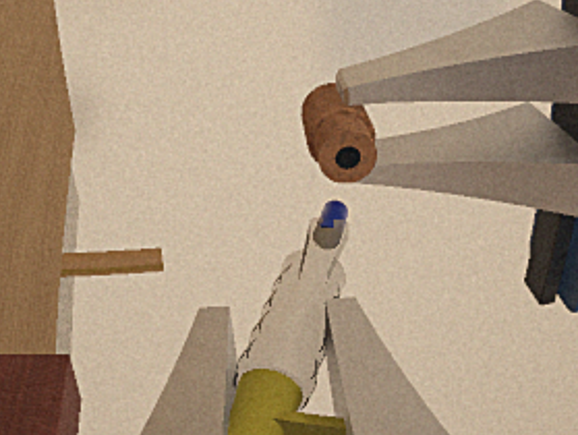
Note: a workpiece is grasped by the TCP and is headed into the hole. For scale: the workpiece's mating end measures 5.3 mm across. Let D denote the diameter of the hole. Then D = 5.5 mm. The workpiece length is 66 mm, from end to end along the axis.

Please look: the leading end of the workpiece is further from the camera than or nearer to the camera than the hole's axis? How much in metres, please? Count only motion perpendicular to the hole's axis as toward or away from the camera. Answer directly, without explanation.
further, 0.0060 m
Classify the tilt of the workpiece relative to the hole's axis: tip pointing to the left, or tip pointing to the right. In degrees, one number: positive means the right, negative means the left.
16
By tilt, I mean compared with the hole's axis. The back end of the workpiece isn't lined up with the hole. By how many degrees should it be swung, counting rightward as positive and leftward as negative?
+16°
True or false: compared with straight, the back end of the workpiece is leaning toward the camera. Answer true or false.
true
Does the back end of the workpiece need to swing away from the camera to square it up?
Yes
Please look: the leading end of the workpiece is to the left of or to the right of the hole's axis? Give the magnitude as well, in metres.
left, 0.0055 m
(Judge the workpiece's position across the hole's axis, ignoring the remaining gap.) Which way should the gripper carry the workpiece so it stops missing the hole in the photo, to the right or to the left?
It should carry it to the right.
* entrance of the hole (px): x=347, y=157
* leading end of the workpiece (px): x=335, y=210
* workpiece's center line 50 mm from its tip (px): x=269, y=394
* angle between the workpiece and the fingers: 18°
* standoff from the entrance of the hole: 0.0089 m
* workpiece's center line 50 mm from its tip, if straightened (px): x=385, y=408
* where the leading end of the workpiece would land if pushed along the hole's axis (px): x=330, y=188
